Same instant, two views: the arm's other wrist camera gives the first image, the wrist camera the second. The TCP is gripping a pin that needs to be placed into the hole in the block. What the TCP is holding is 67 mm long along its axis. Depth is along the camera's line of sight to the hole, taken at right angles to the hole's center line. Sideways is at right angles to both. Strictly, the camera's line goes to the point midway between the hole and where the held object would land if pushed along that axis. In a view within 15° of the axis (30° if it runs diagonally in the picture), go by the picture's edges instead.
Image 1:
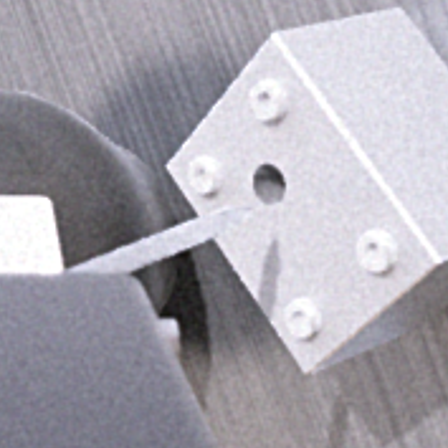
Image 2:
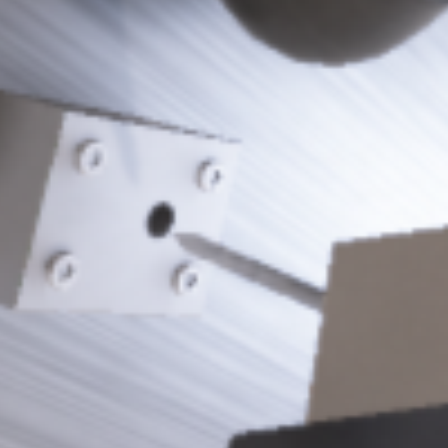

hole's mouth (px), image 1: [269, 184]
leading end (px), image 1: [251, 209]
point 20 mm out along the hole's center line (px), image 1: [151, 219]
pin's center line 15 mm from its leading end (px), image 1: [170, 242]
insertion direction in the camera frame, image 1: [0.79, -0.27, 0.55]
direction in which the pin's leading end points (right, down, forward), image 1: [0.72, -0.31, 0.62]
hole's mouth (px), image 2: [160, 220]
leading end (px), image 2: [173, 234]
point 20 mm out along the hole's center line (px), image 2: [261, 252]
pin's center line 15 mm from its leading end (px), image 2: [242, 265]
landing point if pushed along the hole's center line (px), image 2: [143, 225]
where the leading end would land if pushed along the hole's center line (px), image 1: [285, 198]
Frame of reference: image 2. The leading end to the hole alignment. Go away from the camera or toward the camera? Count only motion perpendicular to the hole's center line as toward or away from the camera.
away
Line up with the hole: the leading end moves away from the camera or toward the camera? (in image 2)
away
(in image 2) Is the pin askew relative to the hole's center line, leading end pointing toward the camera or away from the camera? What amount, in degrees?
4° away
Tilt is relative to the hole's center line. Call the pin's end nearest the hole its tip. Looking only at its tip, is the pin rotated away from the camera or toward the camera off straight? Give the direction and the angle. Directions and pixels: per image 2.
Away from the camera, 4°
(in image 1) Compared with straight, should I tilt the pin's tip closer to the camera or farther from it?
Closer to the camera.
